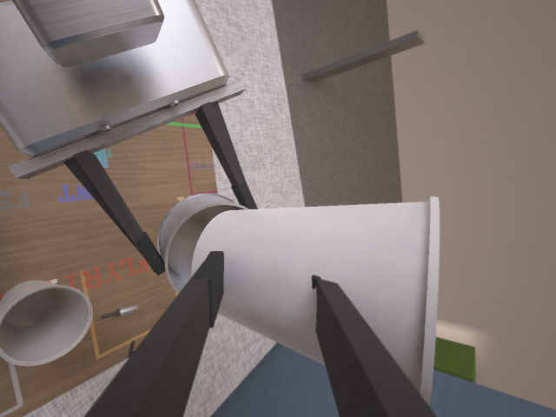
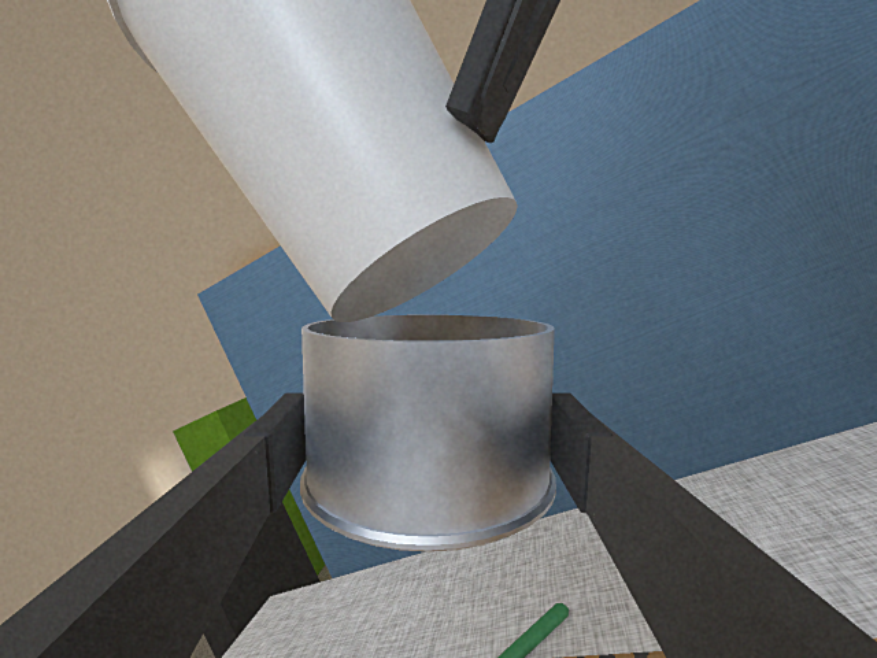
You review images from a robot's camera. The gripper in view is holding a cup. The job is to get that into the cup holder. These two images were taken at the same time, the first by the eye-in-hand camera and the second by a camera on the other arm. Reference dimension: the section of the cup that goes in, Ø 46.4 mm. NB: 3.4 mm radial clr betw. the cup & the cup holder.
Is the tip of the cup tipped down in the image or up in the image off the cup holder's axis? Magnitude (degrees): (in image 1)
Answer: 1 deg down
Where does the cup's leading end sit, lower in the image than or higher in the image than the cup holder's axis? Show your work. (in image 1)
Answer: Tip at (229, 259), cup holder at (222, 255)
Gap along the axis ≈ 13.0 mm
Pushed straight in, it lands at (221, 251)
Its miss has a component of 4.4 px up in the image
Scale that way ≈ 1.87 px/mm
Offset = 4.4 / 1.87 = 2.4 mm
Answer: Higher
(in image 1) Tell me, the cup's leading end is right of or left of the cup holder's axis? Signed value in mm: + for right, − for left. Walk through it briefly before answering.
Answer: Tip at (229, 259), cup holder at (222, 255)
Gap along the axis ≈ 13.0 mm
Pushed straight in, it lands at (221, 251)
Its miss has a component of 1.1 px left
Scale that way ≈ 1.92 px/mm
Offset = 1.1 / 1.92 = 0.6 mm
Answer: -0.6
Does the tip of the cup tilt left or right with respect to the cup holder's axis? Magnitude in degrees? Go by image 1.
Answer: 34 deg left
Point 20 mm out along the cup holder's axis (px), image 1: (235, 269)
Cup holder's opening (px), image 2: (428, 324)
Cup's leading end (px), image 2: (425, 266)
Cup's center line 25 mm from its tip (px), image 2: (369, 175)
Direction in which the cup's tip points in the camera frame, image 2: [0.51, 0.85, -0.12]
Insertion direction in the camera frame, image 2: [0.00, 0.99, 0.11]
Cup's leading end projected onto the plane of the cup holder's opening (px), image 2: (426, 325)
